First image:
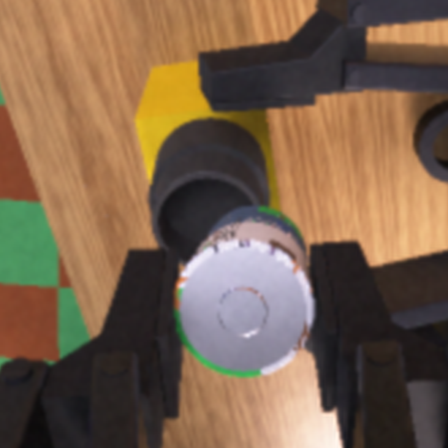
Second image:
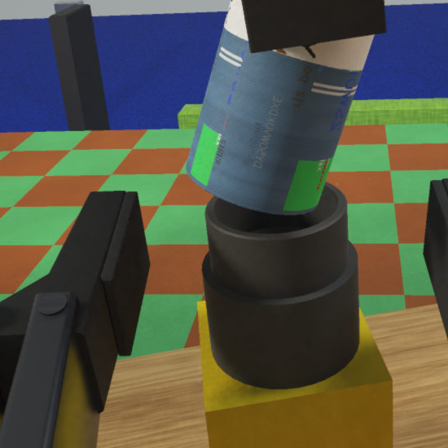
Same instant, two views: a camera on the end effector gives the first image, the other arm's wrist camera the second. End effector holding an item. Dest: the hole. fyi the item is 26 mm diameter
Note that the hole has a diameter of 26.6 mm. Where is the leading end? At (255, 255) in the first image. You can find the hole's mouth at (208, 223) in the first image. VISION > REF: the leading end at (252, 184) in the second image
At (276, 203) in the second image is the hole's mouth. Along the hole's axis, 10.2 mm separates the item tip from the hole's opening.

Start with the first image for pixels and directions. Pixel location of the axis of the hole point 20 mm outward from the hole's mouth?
(206, 264)
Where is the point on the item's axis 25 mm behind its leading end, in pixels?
(250, 278)
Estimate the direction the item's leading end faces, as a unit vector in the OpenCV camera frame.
[0.05, -0.11, 0.99]
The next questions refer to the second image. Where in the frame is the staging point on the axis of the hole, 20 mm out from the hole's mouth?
(269, 114)
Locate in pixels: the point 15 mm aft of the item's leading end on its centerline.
(274, 111)
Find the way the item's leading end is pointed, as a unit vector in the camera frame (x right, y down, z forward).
[-0.29, 0.92, 0.25]
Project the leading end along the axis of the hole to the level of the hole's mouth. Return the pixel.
(256, 232)
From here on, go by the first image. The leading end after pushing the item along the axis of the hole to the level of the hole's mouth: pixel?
(254, 235)
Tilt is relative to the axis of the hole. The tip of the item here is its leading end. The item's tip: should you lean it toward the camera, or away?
toward
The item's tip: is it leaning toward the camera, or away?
away
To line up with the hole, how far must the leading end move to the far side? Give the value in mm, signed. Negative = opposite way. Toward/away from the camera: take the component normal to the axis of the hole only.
-3.8
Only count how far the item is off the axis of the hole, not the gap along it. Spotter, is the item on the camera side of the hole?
No
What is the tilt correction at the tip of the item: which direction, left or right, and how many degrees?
Left, 5°
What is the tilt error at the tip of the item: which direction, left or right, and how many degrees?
Right, 5°
